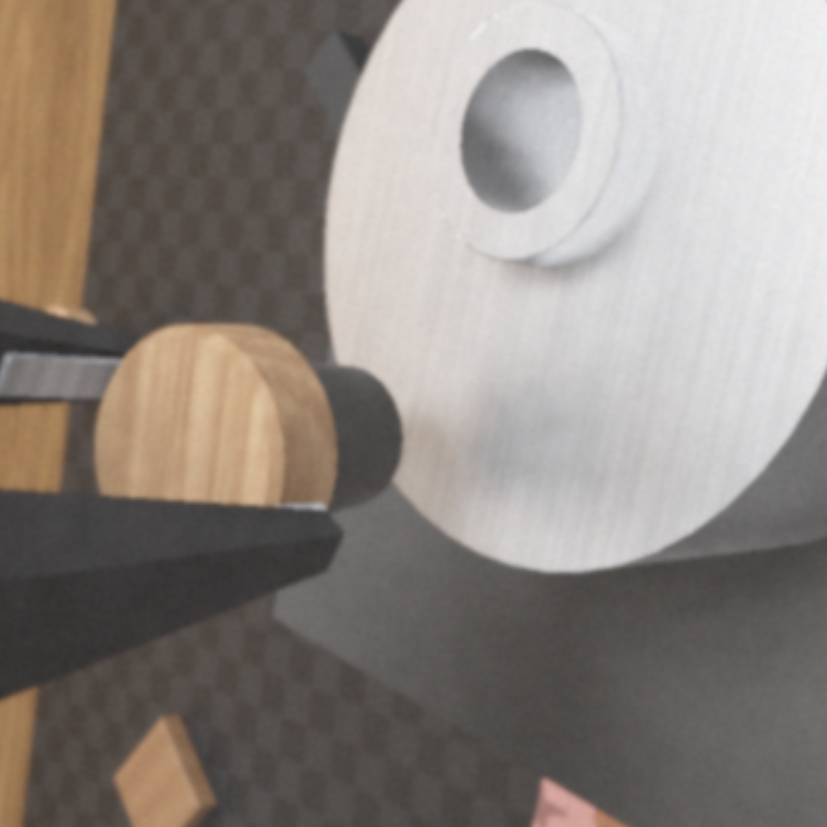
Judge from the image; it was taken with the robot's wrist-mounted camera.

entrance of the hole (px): (518, 130)
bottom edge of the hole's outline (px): (507, 213)
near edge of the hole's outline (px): (581, 133)
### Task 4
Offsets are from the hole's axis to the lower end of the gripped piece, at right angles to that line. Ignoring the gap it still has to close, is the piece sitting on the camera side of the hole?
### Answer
No
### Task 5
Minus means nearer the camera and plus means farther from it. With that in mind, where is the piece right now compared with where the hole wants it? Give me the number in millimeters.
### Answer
+16 mm
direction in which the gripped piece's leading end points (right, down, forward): [0.43, -0.02, 0.90]
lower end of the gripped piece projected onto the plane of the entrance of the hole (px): (382, 435)
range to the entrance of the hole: 14.9 cm
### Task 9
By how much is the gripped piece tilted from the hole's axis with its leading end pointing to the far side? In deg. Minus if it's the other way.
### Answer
9
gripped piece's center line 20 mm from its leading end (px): (213, 451)
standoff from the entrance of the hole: 5 mm
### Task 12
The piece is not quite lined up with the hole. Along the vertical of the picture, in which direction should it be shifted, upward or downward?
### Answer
Upward
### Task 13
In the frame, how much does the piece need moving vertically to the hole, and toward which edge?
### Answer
38 mm, toward the top edge
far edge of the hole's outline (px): (460, 128)
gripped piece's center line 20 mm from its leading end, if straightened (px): (194, 433)
